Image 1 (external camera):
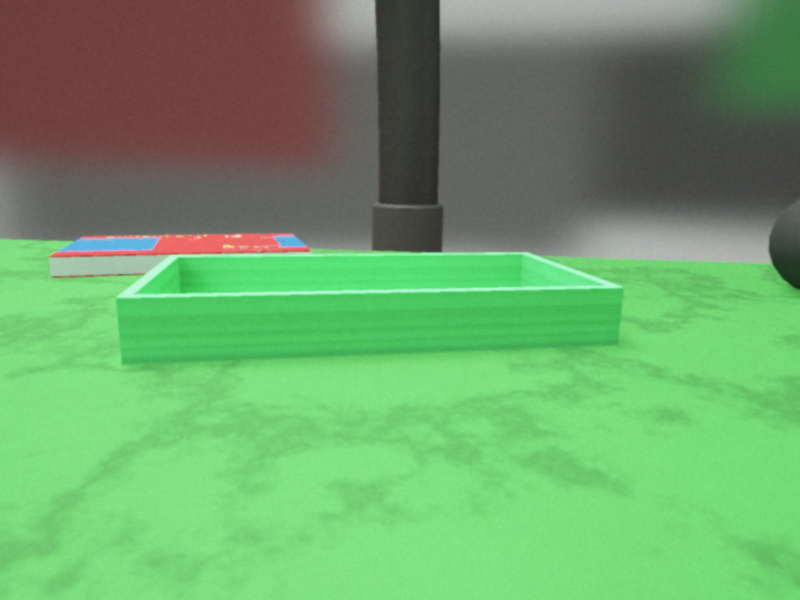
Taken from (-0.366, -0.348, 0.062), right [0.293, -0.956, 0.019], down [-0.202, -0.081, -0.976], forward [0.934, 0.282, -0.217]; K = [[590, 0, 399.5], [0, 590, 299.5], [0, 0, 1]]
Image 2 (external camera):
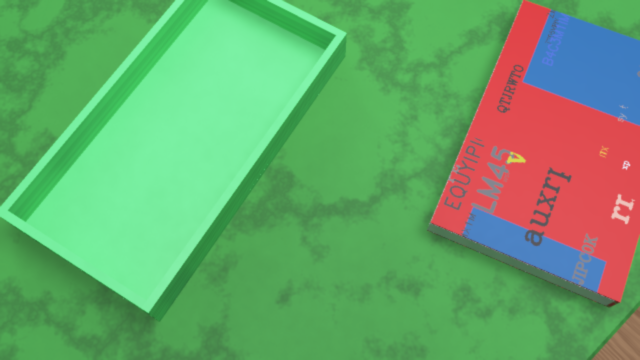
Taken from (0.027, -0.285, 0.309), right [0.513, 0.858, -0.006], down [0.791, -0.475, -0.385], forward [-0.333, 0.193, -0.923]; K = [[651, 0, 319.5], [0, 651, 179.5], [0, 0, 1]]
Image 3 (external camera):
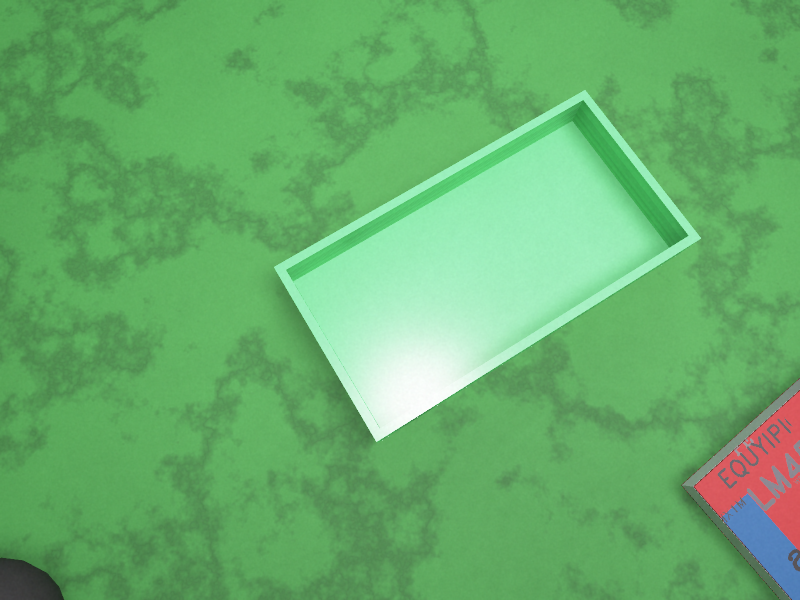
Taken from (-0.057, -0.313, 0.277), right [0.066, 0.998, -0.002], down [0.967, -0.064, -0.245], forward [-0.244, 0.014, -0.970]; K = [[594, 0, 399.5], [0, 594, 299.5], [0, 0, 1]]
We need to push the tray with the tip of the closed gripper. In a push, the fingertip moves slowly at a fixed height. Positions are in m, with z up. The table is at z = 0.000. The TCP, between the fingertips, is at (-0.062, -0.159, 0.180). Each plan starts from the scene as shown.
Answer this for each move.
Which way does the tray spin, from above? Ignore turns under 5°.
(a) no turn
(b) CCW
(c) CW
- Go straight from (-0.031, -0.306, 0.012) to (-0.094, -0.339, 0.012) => c
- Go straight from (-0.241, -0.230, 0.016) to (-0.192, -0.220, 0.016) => c
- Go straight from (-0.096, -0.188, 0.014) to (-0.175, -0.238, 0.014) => b
